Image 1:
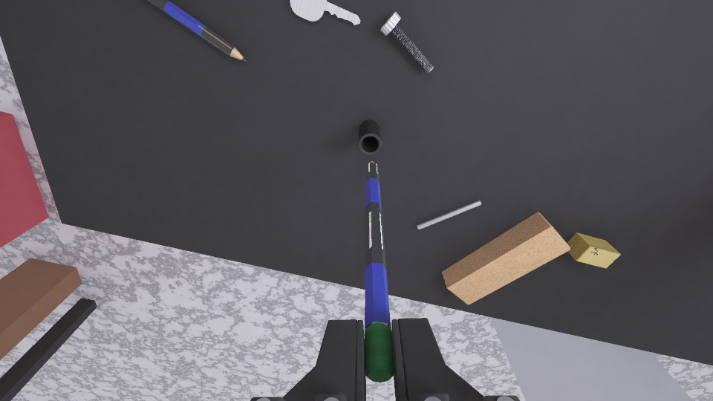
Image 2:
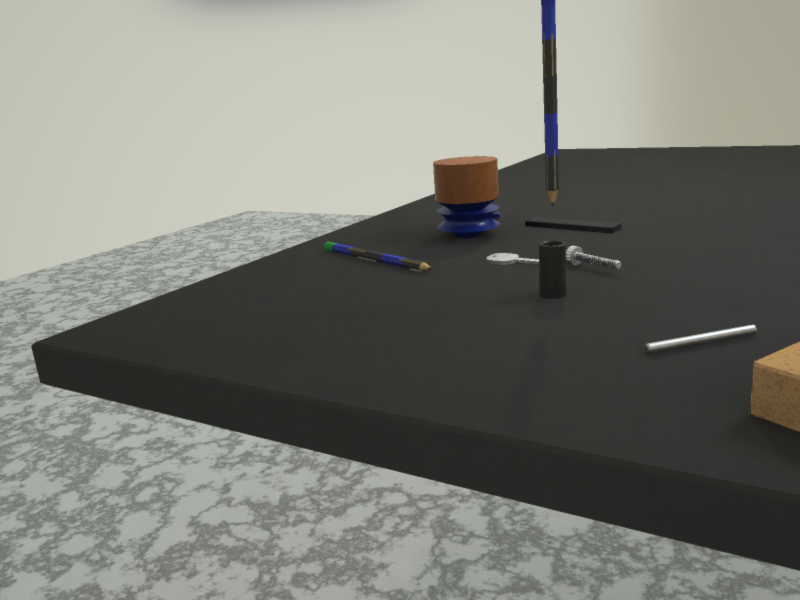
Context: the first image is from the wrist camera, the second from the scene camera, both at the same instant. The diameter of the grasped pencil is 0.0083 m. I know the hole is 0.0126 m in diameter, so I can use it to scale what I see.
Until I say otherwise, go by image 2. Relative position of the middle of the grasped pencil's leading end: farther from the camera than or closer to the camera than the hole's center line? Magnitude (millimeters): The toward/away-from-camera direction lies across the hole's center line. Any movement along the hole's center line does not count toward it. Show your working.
Image 2: leading end at [552, 205], hole at [552, 243]
Image 1: leading end at [371, 161], hole at [370, 145]
Let g be the gap along the axis, d the offset away from image 2's camera, and s the offset to the right in image 2
s ≈ 0.6 mm
In image 2 it looks 23.7 mm out along the axis: 0.97 g + 0.23 d = 23.7
In image 1 it looks 10.7 mm out along the axis: 0.36 g - 0.93 d + 0.04 s = 10.7
Solving: g = 24.9 mm, d = -1.9 mm
Final answer: Closer, 1.9 mm
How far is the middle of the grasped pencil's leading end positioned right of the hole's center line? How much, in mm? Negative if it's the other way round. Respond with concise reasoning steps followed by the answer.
Leading end at [552, 205], hole at [552, 243]
Gap along the axis ≈ 24.8 mm
Pushed straight in, it lands at [553, 243]
Its miss has a component of 0.9 px right
Scale that way ≈ 1.58 px/mm
Offset = 0.9 / 1.58 = 0.6 mm
Final answer: +0.6
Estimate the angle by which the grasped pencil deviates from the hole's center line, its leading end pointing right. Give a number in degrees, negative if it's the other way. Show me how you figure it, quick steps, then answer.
Leading end at [552, 205]
50 mm back along its center line: [551, 125]
If it were straight, that would be at [552, 125]
The difference has a component of 1.0 px left
At about 1.66 px/mm, that's 1.0 / 1.66 = 0.6 mm
Its back end leans asin(0.6 / 50) = 1° that way, so its leading end points right
Final answer: +1
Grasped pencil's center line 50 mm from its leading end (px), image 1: [373, 200]
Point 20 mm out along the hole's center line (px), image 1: [370, 155]
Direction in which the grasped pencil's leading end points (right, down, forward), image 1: [0.03, -0.54, 0.84]
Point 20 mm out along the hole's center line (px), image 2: [552, 212]
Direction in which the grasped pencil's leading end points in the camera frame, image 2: [0.09, 0.95, 0.30]
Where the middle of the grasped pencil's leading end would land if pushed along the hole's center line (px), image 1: [370, 147]
